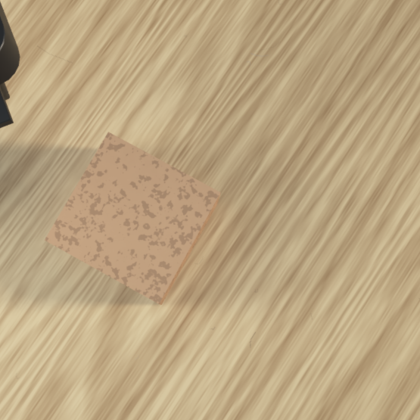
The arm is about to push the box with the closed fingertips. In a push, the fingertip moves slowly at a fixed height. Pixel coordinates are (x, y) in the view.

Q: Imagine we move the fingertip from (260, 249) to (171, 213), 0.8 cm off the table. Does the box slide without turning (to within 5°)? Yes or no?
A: No
